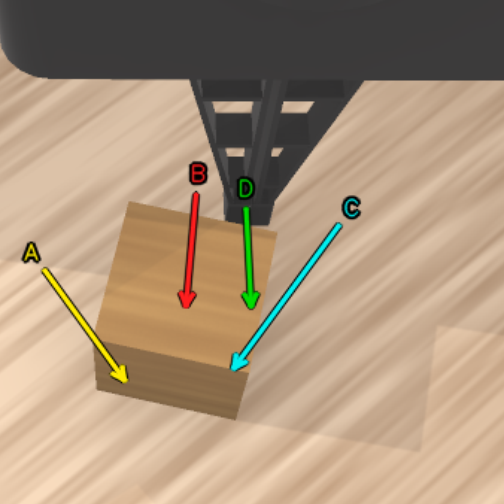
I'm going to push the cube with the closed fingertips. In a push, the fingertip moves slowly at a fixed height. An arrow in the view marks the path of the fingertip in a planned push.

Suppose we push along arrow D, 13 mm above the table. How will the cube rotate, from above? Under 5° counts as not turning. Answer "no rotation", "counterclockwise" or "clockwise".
clockwise
